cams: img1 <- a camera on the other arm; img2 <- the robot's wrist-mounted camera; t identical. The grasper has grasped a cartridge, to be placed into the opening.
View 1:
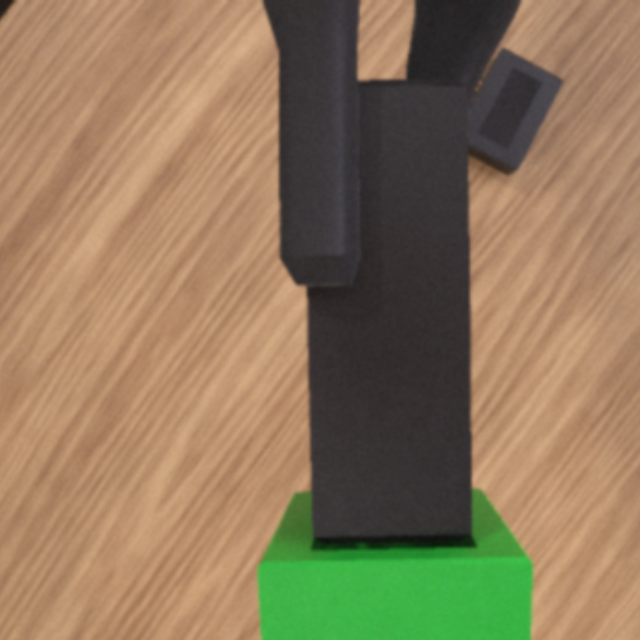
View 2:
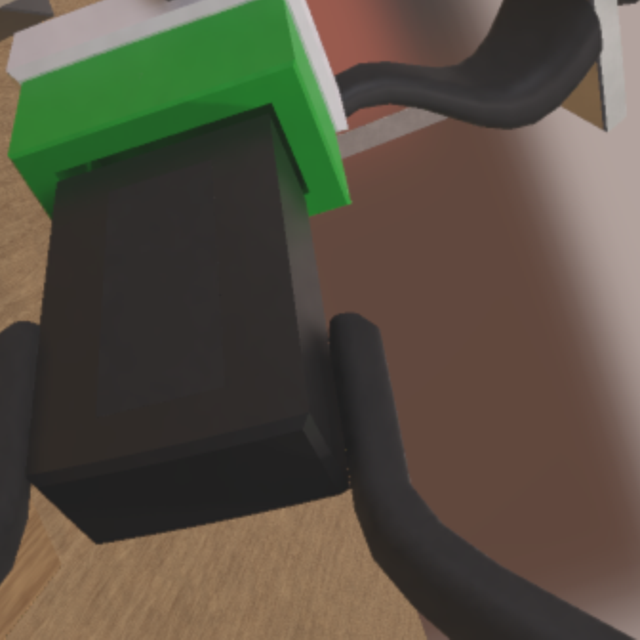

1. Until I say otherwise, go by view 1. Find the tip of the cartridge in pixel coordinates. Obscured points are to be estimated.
x=389, y=516
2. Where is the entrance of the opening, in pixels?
x=391, y=518
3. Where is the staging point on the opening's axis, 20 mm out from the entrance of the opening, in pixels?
x=387, y=297
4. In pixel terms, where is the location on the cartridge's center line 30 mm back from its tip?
x=384, y=185
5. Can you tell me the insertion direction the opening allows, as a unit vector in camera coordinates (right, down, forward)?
[0.01, 0.98, 0.18]
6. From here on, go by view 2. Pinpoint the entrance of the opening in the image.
x=183, y=183
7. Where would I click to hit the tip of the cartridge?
x=182, y=186
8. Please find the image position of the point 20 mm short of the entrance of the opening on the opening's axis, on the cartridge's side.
x=188, y=329
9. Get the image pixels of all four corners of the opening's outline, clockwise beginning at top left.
x=54, y=173, x=271, y=102, x=310, y=193, x=107, y=254
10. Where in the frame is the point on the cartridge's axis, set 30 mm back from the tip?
x=188, y=424
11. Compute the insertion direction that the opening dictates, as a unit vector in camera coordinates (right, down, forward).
[-0.03, -0.62, 0.79]
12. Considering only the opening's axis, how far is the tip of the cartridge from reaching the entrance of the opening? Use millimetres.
0 mm
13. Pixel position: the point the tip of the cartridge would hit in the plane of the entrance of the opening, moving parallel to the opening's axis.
x=182, y=184
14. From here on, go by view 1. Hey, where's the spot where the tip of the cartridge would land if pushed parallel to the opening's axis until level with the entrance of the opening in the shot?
x=389, y=518
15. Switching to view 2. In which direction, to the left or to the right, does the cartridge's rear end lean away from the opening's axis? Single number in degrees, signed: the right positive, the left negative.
0
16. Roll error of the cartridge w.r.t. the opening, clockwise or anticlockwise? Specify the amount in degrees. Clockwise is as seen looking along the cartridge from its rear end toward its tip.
0°
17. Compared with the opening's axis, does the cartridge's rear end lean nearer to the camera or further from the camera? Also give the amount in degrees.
0°
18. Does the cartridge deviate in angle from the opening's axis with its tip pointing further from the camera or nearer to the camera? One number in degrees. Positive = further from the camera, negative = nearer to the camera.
0
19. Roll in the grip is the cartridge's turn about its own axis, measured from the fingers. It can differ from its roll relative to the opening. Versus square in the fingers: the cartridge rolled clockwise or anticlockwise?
anticlockwise
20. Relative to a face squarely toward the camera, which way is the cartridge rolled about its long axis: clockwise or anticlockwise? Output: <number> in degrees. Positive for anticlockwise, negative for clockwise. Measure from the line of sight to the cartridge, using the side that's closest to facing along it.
21
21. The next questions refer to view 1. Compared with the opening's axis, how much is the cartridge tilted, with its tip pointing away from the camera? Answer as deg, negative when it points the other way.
0
